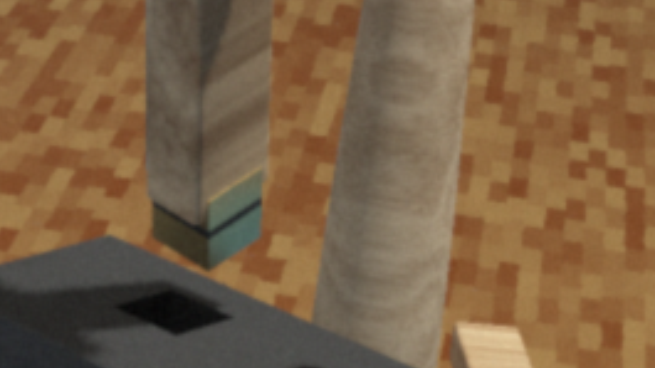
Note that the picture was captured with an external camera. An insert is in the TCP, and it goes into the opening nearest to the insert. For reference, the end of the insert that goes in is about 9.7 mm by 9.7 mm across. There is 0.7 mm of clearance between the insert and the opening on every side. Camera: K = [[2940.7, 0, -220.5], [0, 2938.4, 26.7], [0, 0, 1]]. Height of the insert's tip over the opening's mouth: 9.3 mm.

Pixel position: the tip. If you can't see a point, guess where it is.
[206, 239]

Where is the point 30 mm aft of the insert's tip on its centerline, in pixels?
[209, 49]

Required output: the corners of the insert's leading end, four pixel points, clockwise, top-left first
[154, 239], [204, 206], [258, 238], [208, 272]

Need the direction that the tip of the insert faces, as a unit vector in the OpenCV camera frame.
[0.07, 0.81, 0.58]

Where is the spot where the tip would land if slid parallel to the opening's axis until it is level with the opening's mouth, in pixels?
[198, 306]

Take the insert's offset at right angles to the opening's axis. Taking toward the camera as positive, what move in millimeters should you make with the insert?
3.1 mm

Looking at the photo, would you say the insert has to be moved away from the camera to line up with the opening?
No

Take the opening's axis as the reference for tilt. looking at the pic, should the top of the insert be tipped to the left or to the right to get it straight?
right

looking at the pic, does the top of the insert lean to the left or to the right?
left

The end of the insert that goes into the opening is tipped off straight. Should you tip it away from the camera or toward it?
toward

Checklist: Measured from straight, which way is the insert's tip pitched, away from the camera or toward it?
The tip is pitched 19° away from the camera.

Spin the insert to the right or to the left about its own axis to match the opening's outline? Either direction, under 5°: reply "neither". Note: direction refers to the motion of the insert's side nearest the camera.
neither
